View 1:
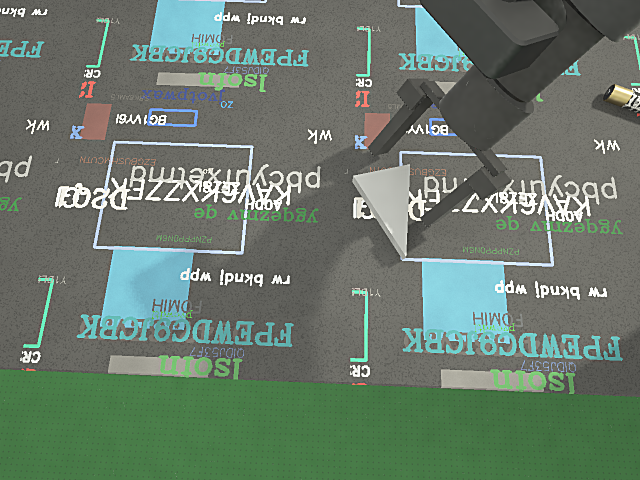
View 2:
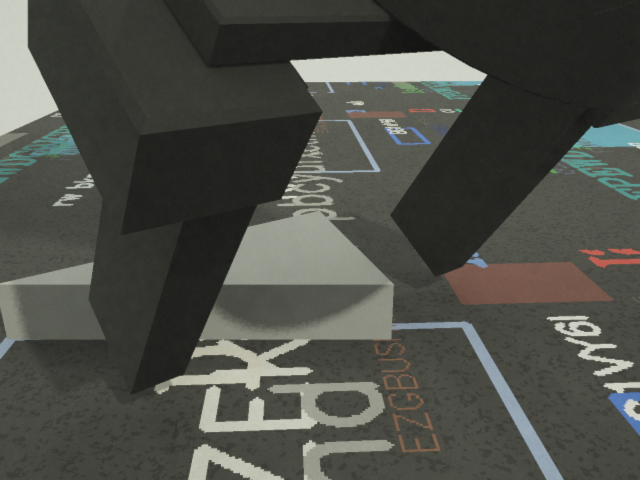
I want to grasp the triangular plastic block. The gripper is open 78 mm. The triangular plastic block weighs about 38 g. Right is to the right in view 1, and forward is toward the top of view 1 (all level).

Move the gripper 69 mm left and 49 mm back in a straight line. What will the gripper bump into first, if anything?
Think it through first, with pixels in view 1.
Path of the gripper's tip: [402, 184] to [334, 231]
Height above the table: 12 mm to 12 mm
After 21 mm, a finger hits the triangular plastic block at [407, 229].
Answer: The triangular plastic block
